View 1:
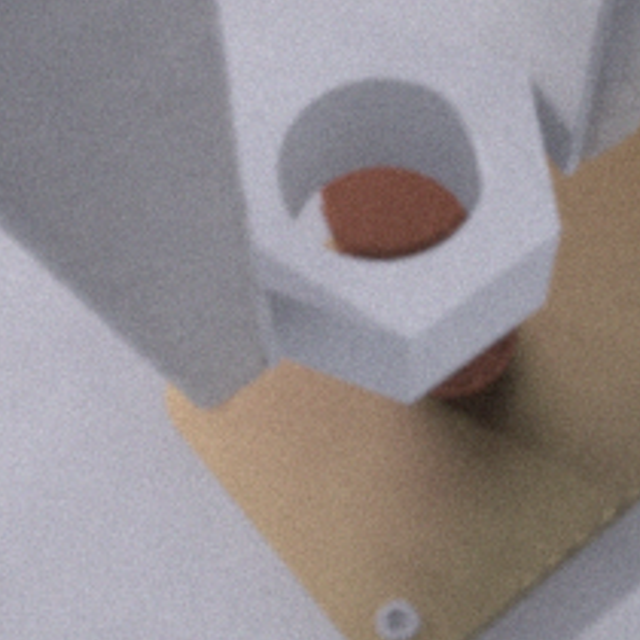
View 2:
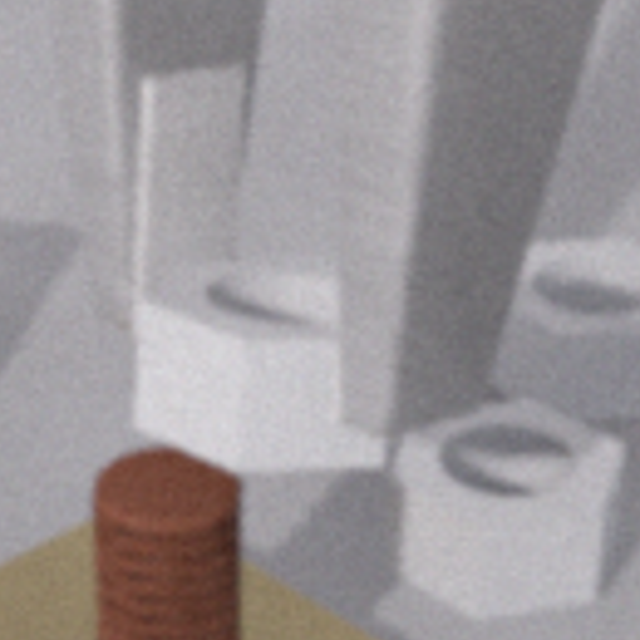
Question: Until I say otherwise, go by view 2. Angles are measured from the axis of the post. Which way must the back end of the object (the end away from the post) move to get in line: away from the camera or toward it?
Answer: Toward it
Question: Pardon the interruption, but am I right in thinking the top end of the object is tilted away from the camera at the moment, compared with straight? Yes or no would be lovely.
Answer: Yes
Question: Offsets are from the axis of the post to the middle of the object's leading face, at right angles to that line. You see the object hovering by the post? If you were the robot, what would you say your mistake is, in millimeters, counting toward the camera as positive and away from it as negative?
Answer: -1.0 mm
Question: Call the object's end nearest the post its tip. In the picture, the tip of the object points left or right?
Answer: left
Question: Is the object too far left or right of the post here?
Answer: right
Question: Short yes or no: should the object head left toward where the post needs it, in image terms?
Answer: Yes
